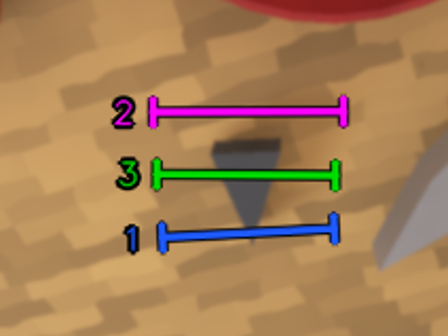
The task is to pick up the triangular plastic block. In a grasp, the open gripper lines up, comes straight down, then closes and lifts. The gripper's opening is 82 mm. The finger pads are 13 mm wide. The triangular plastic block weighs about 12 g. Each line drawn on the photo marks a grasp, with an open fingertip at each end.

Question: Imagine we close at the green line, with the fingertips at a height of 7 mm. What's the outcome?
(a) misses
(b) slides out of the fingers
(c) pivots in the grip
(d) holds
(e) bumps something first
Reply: d
